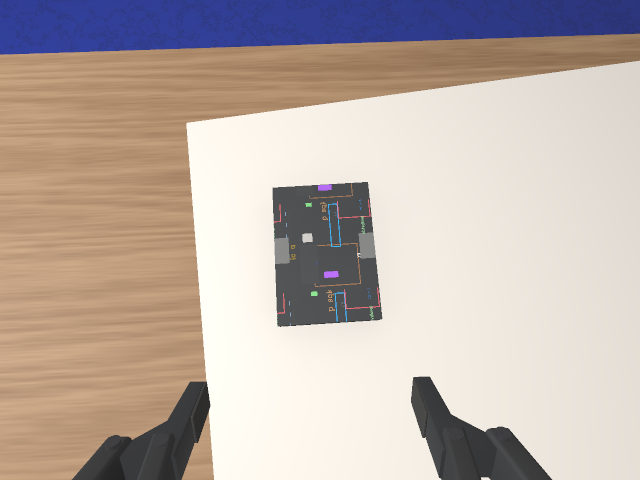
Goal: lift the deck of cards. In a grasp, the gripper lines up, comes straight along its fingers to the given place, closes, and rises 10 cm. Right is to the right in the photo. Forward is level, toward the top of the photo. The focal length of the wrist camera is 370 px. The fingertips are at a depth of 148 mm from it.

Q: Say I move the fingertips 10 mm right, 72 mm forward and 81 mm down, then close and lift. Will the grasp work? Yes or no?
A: Yes

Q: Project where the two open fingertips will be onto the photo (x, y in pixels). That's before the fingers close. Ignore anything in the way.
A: (267, 258) and (390, 255)

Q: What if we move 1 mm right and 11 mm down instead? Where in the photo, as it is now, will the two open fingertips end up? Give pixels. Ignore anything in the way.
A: (218, 389) and (407, 385)

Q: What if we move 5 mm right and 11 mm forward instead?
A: (224, 364) and (423, 360)

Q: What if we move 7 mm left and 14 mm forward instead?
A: (193, 357) and (391, 353)
